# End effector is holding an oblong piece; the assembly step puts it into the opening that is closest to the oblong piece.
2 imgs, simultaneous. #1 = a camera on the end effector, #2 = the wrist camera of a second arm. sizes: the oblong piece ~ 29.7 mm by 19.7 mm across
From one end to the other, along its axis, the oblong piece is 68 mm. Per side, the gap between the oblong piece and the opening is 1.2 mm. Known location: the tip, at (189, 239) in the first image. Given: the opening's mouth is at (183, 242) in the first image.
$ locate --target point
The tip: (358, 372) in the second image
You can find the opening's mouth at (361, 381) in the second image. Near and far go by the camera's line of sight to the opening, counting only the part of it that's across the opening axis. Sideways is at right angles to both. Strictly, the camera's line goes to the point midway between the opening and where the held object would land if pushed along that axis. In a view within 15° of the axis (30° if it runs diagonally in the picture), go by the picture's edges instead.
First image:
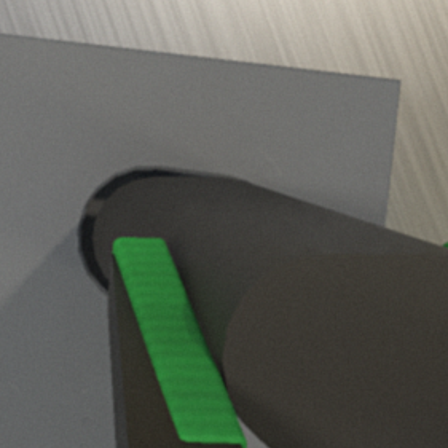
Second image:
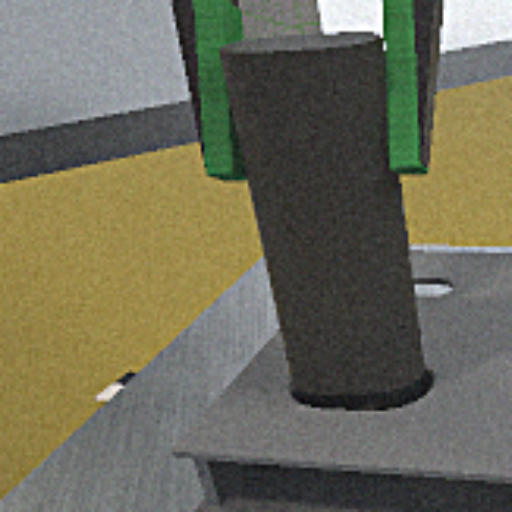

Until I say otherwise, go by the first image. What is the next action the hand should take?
Roll the oblong piece 7.2 degrees clockwise, as seen from its rear end. Then slide it straight in.

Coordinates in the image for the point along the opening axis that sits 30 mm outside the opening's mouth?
(242, 272)

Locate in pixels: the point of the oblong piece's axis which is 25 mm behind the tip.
(240, 271)

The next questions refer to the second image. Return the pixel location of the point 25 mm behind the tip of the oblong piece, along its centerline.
(339, 264)

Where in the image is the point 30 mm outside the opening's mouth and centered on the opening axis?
(339, 255)

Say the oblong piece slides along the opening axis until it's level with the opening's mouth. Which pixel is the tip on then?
(360, 383)

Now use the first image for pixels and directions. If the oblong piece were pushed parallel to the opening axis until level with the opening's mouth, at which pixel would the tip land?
(184, 237)

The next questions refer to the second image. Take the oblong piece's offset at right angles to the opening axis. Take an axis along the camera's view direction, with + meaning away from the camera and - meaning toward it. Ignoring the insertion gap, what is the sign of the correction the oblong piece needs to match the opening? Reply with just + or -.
+

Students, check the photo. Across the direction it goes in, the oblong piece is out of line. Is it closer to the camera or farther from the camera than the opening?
Closer
